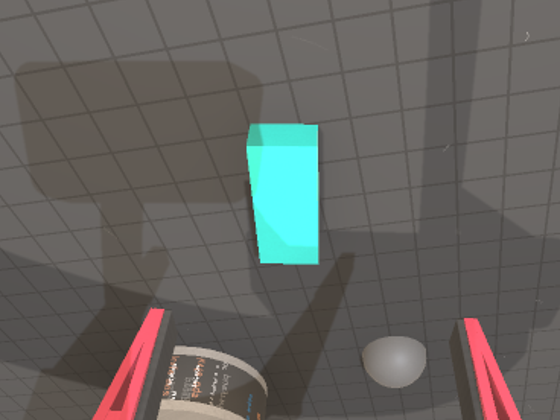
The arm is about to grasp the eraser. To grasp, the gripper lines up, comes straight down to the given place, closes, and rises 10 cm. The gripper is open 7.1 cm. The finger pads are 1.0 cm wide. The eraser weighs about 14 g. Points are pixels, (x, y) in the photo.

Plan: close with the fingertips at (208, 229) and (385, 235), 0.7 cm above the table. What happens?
It's held firmly, and lifts cleanly.
